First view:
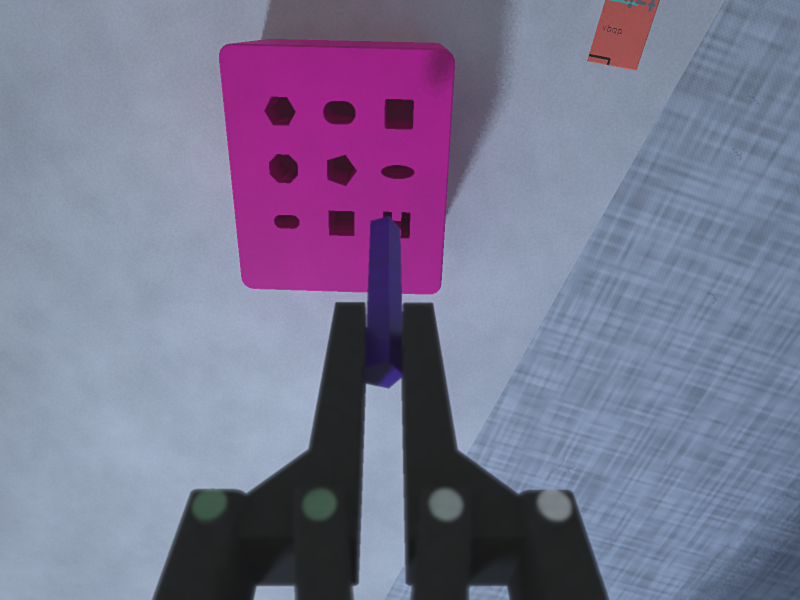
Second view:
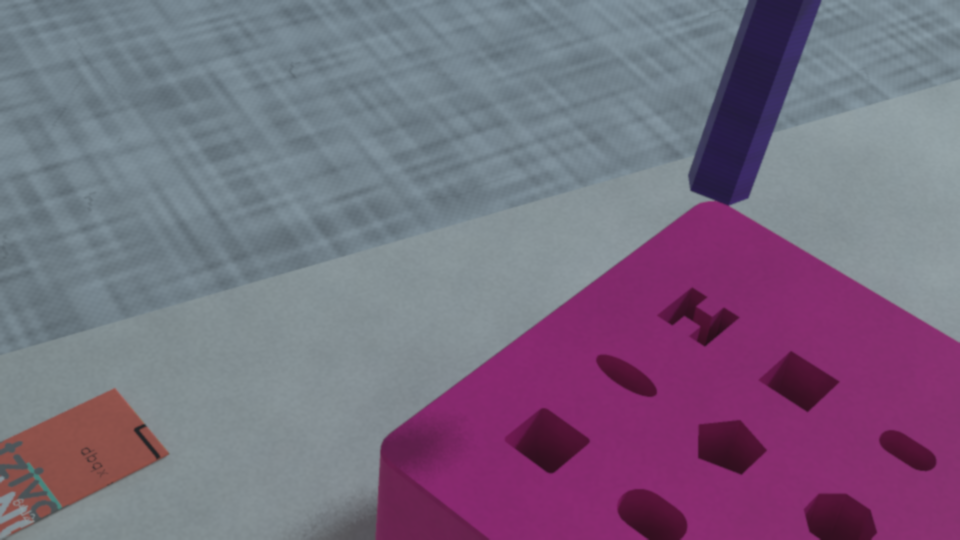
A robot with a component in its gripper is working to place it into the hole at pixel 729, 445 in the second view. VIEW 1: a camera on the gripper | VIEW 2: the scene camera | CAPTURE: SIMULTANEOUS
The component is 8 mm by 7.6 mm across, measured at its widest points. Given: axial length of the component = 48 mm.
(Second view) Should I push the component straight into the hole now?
Not yet. Swing the component's tail end 5° left and 17° closer to the camera, pivoting on its tip. Move the component 10 mm right and 13 mm closer to the camera. Then slide it straight in.
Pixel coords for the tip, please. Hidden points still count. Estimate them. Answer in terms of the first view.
(383,228)
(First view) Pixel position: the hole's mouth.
(340,170)
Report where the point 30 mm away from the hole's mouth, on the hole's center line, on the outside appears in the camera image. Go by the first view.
(326,198)
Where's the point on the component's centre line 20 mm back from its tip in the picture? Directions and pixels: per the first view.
(383,281)
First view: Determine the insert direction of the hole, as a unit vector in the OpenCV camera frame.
[0.03, -0.44, 0.90]
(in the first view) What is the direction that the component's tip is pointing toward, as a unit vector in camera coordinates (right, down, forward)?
[-0.01, -0.69, 0.72]
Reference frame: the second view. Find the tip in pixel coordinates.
(715,189)
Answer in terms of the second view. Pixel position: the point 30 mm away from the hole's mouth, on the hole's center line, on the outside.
(778,274)
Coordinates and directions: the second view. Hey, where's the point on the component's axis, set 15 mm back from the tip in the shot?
(755,77)
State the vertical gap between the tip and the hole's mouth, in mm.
30
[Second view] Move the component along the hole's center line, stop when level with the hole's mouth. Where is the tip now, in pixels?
(675,357)
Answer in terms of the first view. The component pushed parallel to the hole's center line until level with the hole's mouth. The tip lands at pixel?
(388,197)
